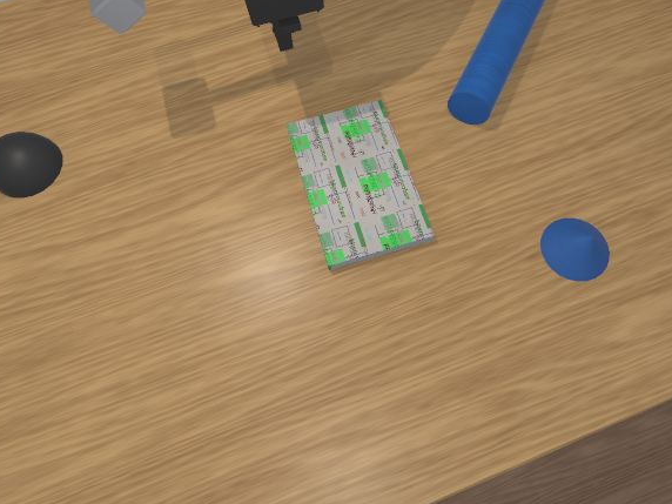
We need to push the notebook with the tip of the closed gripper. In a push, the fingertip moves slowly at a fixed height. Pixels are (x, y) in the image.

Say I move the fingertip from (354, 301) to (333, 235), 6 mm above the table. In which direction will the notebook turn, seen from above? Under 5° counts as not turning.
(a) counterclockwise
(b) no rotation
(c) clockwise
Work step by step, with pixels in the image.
In the image, it goes mostly up.
The center of mass is at (356, 180).
The push's line passes left of the center of mass.
Pushing up, left of the center of mass, turns it clockwise.
Answer: c
